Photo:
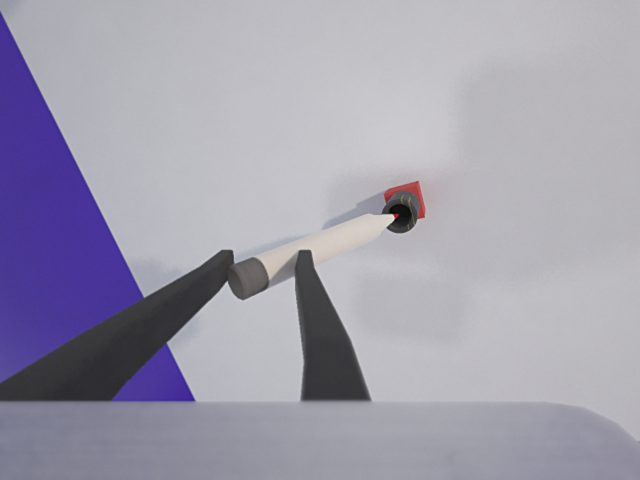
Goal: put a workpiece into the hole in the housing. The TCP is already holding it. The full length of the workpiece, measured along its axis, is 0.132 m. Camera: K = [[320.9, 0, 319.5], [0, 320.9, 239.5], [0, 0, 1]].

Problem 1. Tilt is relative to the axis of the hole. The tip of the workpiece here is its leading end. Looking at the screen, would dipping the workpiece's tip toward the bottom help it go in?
Yes
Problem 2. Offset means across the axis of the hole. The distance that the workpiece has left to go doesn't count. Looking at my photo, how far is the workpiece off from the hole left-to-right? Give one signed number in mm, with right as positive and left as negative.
-1 mm
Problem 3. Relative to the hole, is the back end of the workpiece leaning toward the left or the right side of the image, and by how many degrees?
Toward the left side, 28 degrees
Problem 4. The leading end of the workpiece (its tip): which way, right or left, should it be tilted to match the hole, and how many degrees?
Left, 28°
